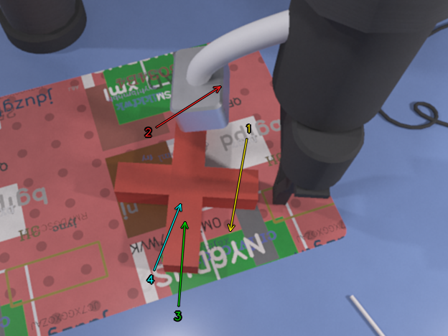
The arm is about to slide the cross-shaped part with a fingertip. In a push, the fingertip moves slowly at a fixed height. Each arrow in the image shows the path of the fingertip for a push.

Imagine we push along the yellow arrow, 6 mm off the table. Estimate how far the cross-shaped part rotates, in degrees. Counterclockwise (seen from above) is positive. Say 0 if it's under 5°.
-42
